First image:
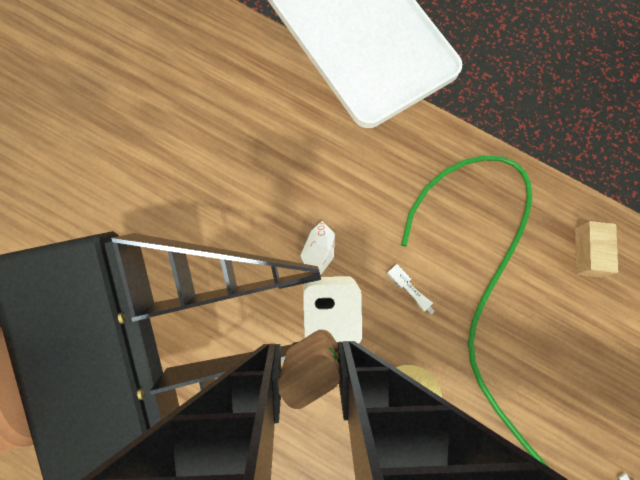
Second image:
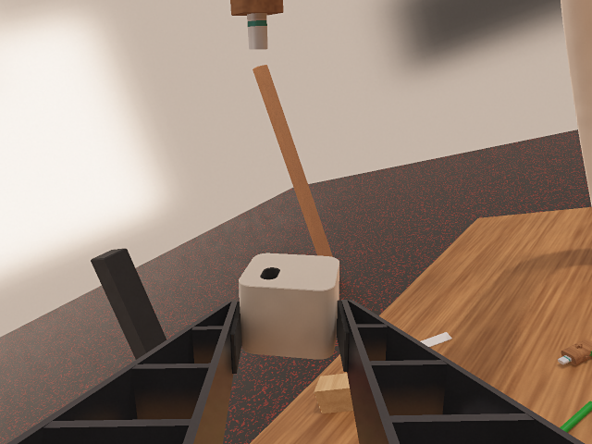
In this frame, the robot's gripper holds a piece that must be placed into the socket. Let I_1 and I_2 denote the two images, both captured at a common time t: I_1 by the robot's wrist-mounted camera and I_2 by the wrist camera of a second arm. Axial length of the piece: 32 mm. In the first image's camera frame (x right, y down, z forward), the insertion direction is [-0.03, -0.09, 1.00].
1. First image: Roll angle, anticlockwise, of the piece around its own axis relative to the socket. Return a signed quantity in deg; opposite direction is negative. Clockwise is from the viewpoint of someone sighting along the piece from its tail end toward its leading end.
31
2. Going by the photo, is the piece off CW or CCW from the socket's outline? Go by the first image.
It's off 31° CCW.
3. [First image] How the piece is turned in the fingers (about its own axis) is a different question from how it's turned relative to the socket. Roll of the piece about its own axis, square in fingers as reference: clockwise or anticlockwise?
anticlockwise
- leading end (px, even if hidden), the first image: (313, 344)
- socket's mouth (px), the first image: (324, 303)
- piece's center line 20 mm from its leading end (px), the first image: (310, 366)
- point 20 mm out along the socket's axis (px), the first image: (326, 314)
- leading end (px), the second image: (258, 49)
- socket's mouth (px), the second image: (270, 273)
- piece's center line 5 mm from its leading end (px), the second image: (257, 26)
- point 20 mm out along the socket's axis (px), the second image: (268, 206)
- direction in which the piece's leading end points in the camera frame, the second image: [0.02, 0.93, 0.35]
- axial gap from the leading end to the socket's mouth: 60 mm
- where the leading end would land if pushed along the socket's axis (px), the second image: (265, 281)
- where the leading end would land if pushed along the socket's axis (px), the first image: (310, 303)
